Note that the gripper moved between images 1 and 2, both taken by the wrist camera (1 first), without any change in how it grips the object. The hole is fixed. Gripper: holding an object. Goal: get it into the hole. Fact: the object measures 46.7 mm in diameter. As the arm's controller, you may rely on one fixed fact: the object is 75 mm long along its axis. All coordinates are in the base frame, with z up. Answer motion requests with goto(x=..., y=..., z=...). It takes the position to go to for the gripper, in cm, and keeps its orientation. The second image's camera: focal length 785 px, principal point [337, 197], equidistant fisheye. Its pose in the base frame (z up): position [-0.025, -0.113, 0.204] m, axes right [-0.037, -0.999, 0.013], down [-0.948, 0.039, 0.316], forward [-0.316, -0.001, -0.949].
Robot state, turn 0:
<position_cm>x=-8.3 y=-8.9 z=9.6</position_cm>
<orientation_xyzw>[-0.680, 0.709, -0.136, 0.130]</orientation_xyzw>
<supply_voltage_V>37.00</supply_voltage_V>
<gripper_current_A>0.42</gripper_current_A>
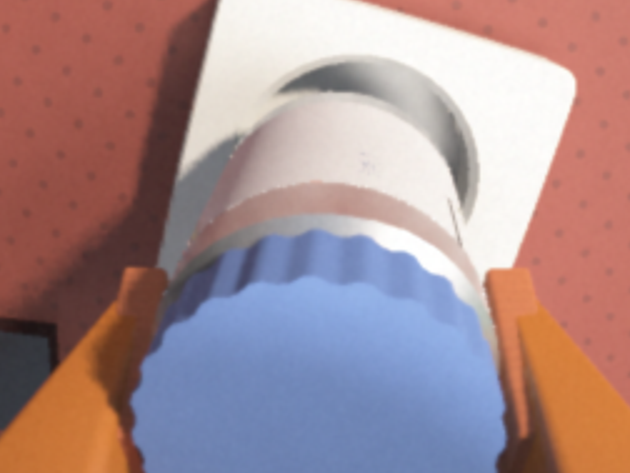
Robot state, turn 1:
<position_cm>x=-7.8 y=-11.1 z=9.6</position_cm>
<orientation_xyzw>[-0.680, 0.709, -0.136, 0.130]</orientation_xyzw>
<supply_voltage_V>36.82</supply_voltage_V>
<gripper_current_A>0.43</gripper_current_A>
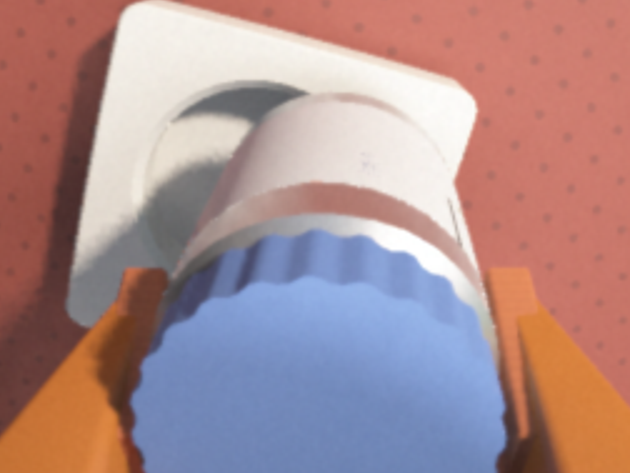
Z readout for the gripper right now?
9.6
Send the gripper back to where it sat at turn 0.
goto(x=-8.3, y=-8.9, z=9.6)
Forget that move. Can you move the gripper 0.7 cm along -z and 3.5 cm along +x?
goto(x=-4.3, y=-11.1, z=8.9)
